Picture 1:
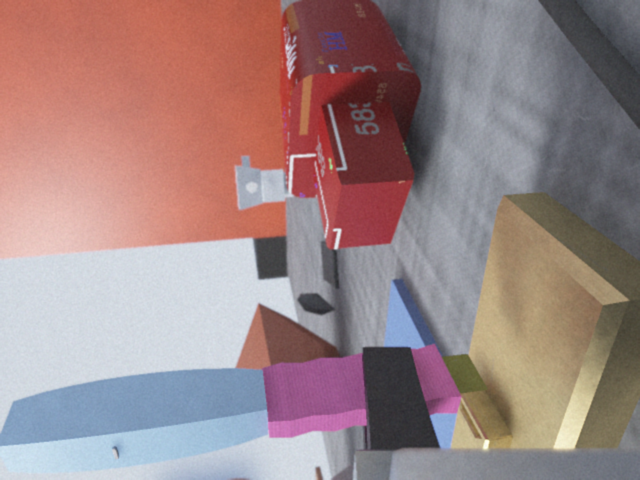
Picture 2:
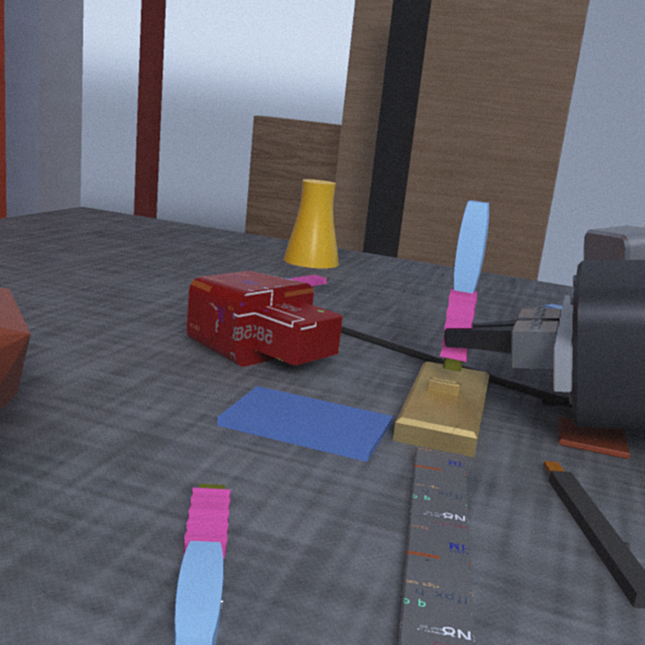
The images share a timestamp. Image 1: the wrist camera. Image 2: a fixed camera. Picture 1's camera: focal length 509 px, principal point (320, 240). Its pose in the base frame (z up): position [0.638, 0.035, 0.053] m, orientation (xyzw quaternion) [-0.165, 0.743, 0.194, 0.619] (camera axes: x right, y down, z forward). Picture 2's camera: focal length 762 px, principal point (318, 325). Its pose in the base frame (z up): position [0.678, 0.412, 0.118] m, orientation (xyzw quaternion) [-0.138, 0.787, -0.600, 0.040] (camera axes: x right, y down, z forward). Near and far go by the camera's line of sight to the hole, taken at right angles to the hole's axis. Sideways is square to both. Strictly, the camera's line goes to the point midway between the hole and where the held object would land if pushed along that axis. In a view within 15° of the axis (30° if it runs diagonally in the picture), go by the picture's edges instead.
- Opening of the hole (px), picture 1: (468, 419)
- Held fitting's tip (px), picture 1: (477, 373)
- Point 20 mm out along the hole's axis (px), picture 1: (361, 435)
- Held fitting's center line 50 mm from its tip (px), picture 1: (167, 414)
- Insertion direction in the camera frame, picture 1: [0.98, -0.08, 0.16]
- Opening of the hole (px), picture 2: (444, 380)
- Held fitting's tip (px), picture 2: (451, 370)
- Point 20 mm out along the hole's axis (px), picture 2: (452, 335)
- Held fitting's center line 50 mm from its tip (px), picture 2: (470, 255)
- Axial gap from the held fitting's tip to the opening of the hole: 1 mm
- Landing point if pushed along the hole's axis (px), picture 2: (451, 372)
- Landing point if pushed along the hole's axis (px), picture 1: (482, 372)
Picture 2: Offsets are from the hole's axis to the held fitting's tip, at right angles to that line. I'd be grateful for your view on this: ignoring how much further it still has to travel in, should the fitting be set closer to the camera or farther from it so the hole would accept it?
closer
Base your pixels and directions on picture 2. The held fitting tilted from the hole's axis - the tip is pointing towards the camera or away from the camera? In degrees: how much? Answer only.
0°
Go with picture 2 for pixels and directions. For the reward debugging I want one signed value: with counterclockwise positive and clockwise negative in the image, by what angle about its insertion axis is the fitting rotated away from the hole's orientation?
-4°
